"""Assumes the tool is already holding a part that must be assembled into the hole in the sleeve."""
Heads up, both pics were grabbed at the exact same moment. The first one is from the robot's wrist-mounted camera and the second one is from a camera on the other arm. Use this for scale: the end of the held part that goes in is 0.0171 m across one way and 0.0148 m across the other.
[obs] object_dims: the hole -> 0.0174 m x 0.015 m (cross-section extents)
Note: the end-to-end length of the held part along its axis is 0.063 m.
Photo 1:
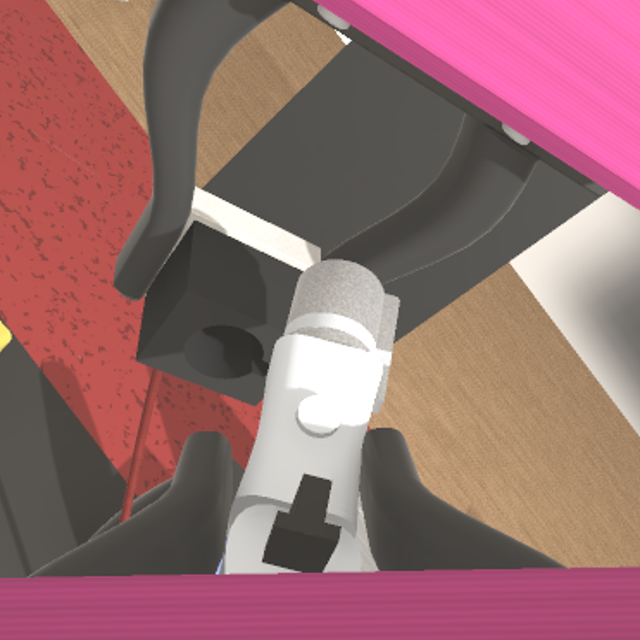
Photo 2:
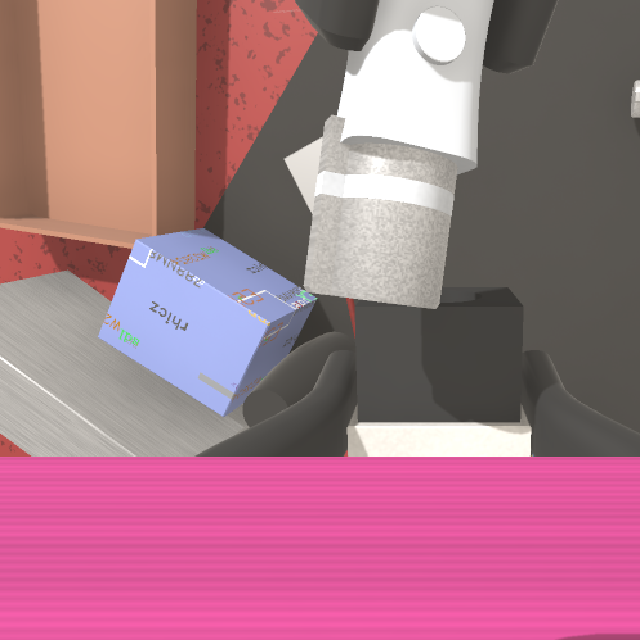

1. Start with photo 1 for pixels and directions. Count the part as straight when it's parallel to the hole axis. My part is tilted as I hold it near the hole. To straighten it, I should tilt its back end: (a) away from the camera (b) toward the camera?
b

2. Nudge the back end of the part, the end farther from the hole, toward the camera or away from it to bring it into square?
Toward the camera

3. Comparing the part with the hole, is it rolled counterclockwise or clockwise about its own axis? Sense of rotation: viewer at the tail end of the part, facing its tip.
counterclockwise

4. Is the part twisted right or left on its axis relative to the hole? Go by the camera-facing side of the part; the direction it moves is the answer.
left

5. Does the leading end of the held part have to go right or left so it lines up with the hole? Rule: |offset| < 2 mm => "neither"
left

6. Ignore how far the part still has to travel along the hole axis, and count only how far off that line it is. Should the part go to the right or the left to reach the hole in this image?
The left

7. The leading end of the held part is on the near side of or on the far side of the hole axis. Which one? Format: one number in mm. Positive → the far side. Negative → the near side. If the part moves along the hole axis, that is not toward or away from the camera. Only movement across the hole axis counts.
-19.5

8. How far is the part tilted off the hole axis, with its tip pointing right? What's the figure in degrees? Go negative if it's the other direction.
12
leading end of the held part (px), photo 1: (341, 289)
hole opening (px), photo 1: (223, 353)
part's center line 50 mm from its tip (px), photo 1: (281, 566)
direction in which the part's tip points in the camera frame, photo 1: [0.19, -0.79, 0.58]
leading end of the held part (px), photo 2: (381, 301)
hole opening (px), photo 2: (439, 295)
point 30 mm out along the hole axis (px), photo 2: (439, 116)
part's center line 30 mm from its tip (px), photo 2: (412, 68)
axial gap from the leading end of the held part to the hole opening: 3.4 mm
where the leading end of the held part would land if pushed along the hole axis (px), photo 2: (382, 328)
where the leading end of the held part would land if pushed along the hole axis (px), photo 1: (340, 275)

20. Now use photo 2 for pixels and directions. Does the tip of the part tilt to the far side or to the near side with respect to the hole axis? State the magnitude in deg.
near side, 9 deg

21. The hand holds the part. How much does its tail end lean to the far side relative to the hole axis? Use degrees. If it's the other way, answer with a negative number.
9
